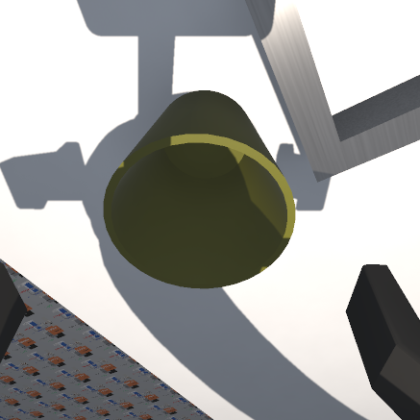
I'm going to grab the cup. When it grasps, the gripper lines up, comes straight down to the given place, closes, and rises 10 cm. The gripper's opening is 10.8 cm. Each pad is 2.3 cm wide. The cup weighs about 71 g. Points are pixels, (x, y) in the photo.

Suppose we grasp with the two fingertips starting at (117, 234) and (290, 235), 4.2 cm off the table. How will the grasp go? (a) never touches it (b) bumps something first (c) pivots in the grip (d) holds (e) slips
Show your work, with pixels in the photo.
Way in: clear.
The fingers overlap it by 4.6 cm from their tips.
They meet a corner or a slope.
That's too steep for friction to hold.
Answer: e
